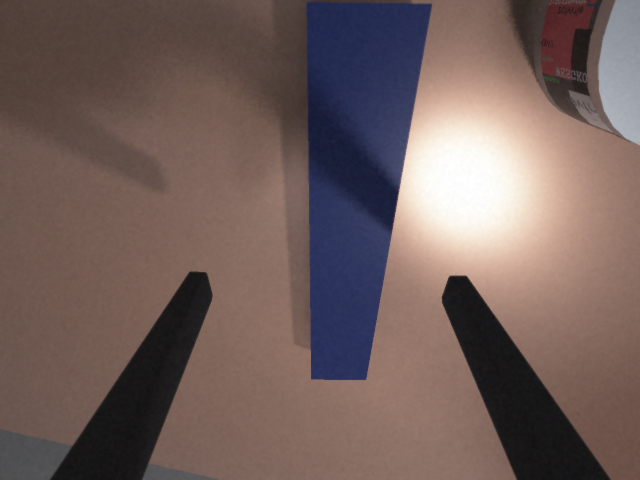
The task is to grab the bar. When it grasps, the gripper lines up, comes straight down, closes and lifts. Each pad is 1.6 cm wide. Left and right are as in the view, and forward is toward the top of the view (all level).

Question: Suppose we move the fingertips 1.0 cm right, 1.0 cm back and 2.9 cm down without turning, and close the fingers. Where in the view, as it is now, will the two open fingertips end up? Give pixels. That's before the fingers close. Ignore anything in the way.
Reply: [250, 257] and [440, 260]

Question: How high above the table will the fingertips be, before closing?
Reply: 2.0 cm

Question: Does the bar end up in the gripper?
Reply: Yes

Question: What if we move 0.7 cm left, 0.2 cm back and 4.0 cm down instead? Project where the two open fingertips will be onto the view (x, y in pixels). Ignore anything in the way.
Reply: [219, 231] and [404, 233]

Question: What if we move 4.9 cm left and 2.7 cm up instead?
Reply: [37, 340] and [322, 344]

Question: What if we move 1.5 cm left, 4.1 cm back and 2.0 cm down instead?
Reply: [209, 313] and [386, 315]
